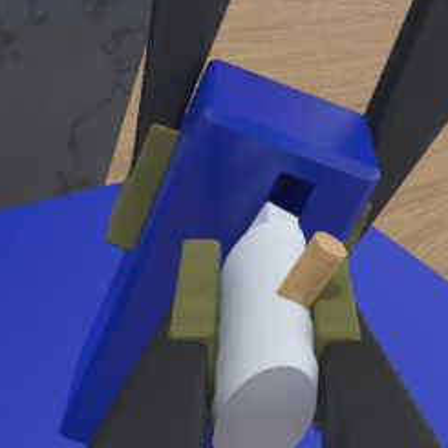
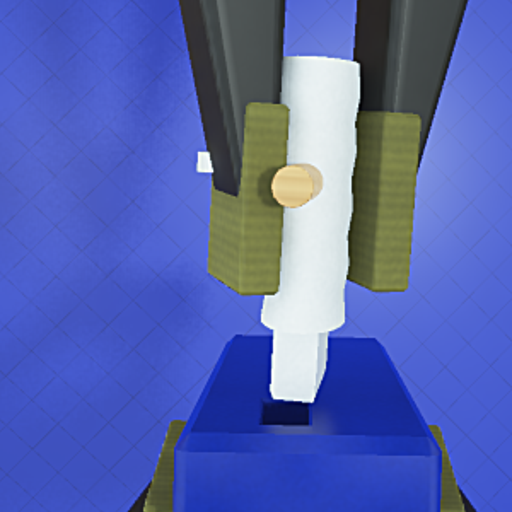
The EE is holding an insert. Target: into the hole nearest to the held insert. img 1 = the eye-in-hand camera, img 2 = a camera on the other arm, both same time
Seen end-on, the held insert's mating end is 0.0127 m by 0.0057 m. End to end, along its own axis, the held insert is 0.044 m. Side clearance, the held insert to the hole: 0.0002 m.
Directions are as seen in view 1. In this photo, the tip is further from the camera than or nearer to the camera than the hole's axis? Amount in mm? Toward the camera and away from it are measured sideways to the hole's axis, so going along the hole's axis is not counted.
3.2 mm further
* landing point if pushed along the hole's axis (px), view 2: [298, 403]
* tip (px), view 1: [262, 236]
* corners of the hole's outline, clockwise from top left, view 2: [263, 398], [308, 399], [309, 425], [259, 424]
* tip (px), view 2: [299, 387]
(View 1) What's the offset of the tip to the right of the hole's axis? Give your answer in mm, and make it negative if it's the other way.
-3.4
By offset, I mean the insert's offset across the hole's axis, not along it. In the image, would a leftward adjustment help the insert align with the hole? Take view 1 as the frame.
No
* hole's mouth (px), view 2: [285, 411]
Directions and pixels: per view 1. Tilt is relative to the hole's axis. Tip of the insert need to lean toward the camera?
Yes
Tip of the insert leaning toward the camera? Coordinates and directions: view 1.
No
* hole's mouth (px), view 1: [282, 211]
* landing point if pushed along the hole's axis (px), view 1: [262, 228]
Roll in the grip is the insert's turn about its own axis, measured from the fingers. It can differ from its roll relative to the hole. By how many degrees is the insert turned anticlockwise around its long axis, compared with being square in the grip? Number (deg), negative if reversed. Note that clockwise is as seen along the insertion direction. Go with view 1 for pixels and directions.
-30
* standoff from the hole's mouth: 2.2 mm
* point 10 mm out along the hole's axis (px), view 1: [283, 247]
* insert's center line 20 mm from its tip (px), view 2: [308, 241]
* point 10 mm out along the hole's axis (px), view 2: [287, 335]
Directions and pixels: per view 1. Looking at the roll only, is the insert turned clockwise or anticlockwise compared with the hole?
clockwise
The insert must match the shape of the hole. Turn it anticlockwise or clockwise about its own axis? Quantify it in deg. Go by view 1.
8 degrees anticlockwise
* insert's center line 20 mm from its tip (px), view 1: [263, 305]
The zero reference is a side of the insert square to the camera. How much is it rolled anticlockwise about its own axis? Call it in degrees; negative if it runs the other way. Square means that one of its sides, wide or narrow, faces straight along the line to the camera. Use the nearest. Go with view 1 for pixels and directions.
-31
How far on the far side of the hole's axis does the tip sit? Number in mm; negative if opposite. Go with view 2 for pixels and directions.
4.3
